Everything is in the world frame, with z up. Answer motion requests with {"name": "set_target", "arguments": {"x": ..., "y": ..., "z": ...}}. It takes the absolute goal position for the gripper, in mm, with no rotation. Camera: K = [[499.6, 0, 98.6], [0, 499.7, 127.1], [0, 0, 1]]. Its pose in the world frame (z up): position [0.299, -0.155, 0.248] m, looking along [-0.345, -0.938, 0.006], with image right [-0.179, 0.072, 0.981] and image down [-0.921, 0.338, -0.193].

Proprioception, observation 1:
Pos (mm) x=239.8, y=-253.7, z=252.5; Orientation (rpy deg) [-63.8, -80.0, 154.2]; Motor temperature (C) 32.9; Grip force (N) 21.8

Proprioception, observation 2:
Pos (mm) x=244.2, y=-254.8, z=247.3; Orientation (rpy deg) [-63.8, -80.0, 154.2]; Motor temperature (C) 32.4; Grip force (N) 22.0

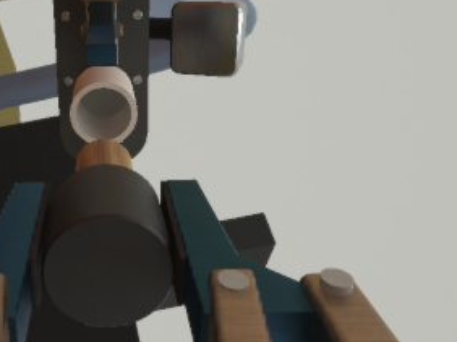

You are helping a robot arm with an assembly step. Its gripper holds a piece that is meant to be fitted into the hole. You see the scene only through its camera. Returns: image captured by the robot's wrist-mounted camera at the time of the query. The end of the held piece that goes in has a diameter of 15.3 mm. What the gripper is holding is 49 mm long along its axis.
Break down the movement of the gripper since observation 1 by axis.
x=4.4, y=-1.1, z=-5.2
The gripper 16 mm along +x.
{"name": "set_target", "arguments": {"x": 260.2, "y": -254.8, "z": 247.3}}
